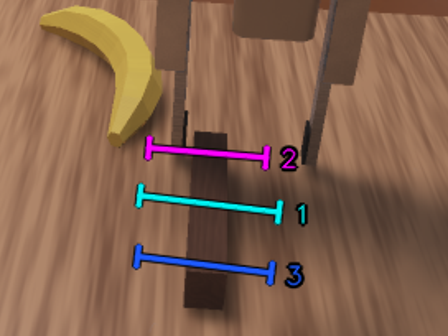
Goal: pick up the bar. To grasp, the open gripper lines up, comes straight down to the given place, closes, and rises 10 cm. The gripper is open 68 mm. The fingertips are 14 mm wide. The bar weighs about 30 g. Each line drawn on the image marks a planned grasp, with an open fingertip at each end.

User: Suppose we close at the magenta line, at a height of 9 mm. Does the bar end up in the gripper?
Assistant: Yes.
